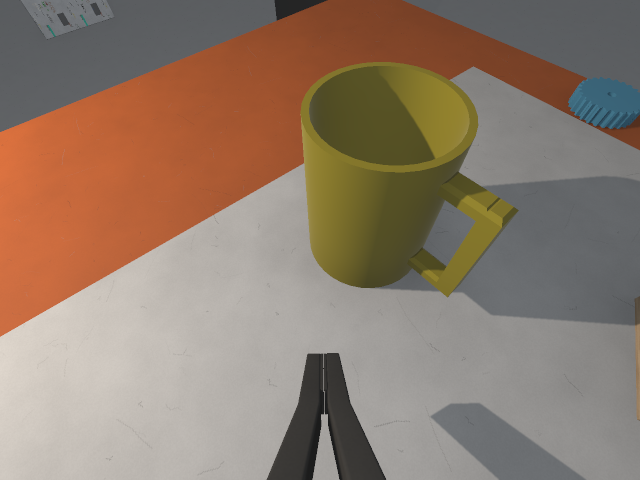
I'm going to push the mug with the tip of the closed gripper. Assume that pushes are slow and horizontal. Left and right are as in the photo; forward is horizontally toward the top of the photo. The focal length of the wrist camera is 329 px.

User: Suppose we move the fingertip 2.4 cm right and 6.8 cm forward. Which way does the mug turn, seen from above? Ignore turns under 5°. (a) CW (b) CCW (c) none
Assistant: c

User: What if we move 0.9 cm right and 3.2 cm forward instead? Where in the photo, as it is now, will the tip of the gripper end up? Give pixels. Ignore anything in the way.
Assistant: (341, 291)

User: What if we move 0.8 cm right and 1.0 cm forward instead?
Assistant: (341, 338)

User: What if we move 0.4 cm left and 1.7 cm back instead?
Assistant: (314, 410)

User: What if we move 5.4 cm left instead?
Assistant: (192, 364)

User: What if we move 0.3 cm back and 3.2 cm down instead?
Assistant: (323, 386)

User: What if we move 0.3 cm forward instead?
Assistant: (323, 357)

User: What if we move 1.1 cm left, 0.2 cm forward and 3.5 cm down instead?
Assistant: (302, 376)
